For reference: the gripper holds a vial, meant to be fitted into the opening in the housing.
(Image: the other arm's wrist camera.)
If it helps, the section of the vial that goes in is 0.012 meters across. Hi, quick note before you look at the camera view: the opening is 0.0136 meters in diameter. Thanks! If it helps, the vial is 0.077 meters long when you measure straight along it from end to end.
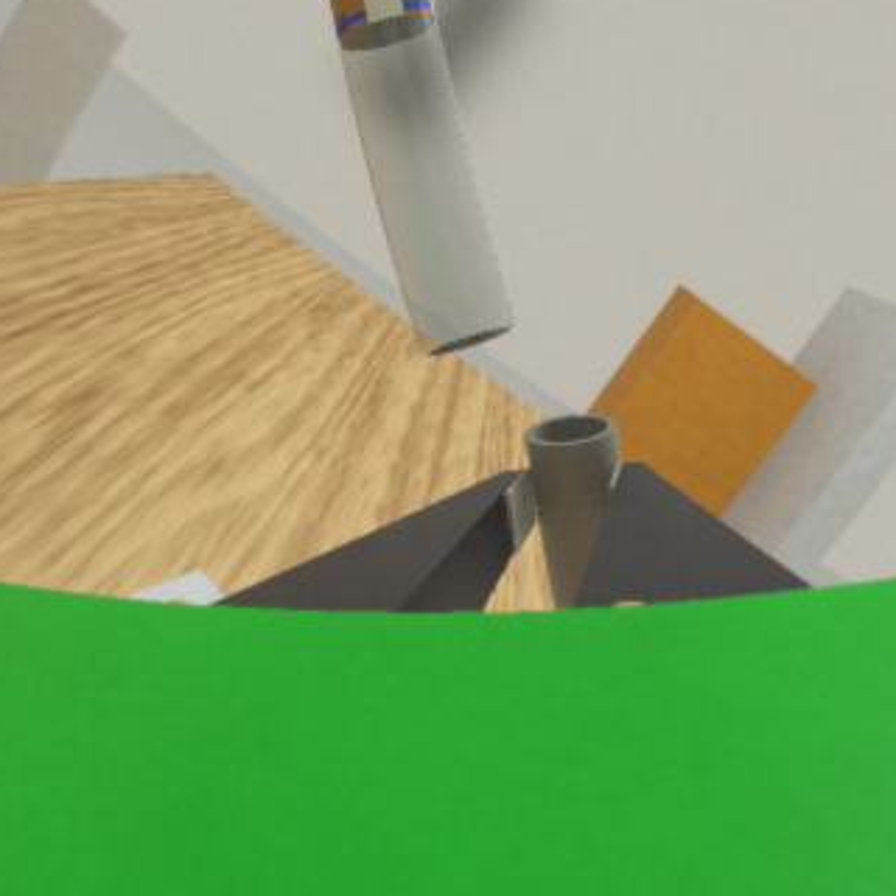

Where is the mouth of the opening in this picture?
x=570, y=428

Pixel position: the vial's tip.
x=469, y=341

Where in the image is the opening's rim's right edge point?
x=607, y=423

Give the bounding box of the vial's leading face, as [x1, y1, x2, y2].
[427, 326, 512, 356]

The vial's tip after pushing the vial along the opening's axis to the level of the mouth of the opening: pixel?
x=504, y=545

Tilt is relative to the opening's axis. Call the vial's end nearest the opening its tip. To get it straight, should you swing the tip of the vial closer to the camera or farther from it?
farther

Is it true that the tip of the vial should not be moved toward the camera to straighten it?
Yes

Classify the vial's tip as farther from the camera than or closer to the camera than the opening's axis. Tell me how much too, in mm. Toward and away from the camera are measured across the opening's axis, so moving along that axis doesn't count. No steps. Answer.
Closer, 43 mm

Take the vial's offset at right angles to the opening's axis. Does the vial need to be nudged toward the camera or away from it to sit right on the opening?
Away from it
